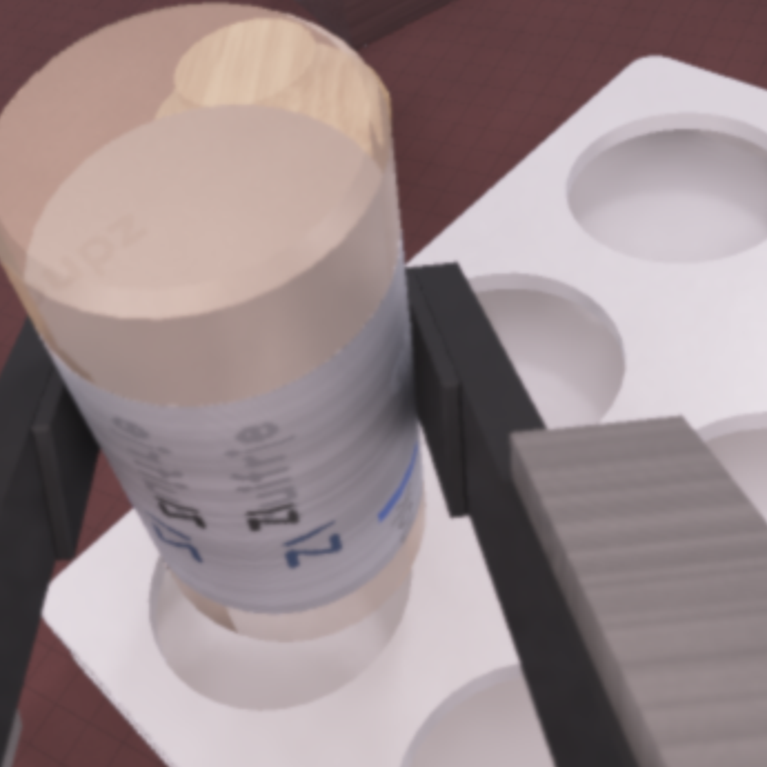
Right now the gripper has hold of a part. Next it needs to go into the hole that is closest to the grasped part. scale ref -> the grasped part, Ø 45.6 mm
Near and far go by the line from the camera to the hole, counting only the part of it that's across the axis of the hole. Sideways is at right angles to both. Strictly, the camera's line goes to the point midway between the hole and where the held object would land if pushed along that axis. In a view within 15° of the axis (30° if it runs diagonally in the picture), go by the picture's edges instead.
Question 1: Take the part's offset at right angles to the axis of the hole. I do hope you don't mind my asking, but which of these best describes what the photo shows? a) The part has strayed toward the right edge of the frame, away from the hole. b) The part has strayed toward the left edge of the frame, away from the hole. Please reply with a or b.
a

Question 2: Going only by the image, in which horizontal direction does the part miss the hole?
Rightward

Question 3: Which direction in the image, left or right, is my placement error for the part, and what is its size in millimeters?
Right, 6.9 mm

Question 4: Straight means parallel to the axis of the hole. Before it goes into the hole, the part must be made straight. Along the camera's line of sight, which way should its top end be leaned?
Away from the camera

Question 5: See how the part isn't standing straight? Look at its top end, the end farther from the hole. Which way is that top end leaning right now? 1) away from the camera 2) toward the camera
2

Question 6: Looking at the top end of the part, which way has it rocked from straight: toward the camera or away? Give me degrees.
Toward the camera, 10°

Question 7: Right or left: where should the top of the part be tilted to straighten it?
left
